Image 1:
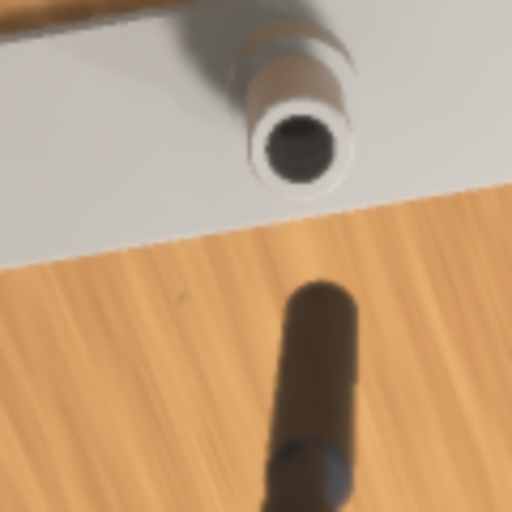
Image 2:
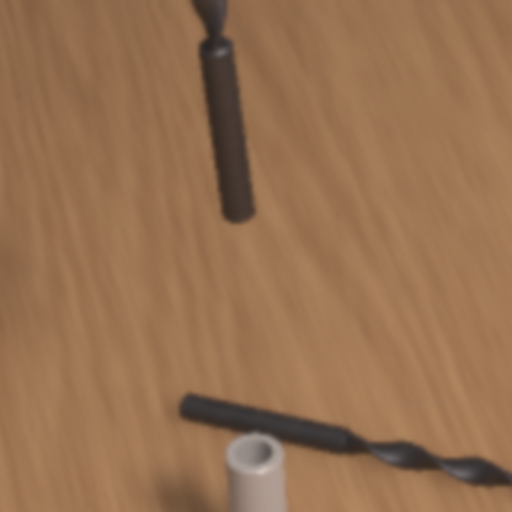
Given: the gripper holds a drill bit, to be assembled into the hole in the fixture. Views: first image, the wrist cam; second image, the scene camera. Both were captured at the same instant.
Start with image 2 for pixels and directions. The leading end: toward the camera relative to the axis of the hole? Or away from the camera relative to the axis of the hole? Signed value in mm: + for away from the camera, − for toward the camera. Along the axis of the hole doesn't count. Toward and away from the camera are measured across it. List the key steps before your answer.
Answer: Image 2: leading end at (239, 215), hole at (253, 452)
Image 1: leading end at (321, 314), hole at (300, 149)
Let g be the gap along the axis, d the offset away from image 2's camera, and s the offset to the right in image 2
s ≈ 0.0 mm
In image 2 it looks 44.0 mm out along the axis: 0.73 g + 0.68 d = 44.0
In image 1 it looks 13.9 mm out along the axis: 0.24 g - 0.97 d - 0.04 s = 13.9
Solving: g = 59.8 mm, d = 0.5 mm
Answer: 0.5
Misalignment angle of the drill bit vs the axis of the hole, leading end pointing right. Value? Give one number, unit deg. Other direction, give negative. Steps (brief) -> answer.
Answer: Leading end at (239, 215)
30 mm back along its center line: (220, 83)
If it were straight, that would be at (230, 83)
The difference has a component of 10.2 px left
At about 5.6 px/mm, that's 10.2 / 5.6 = 1.8 mm
Its tail end leans asin(1.8 / 30) = 3° that way, so its leading end points right
Answer: 3
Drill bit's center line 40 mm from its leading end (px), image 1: (308, 490)
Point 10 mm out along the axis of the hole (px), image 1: (303, 172)
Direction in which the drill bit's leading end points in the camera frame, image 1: [0.06, -0.39, 0.92]
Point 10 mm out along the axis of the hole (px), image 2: (251, 415)
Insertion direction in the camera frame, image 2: [0.06, 0.76, 0.65]
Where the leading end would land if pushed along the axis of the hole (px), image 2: (253, 451)
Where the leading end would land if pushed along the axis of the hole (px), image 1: (300, 145)
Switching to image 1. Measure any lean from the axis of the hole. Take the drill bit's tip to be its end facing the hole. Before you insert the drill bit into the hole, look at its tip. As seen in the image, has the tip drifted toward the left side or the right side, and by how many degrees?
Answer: The right side, 4 degrees
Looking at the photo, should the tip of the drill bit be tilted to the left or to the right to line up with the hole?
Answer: To the left.
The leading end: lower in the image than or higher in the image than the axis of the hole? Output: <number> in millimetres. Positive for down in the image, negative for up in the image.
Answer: -0.4
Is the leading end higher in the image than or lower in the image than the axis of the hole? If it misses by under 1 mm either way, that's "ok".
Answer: ok
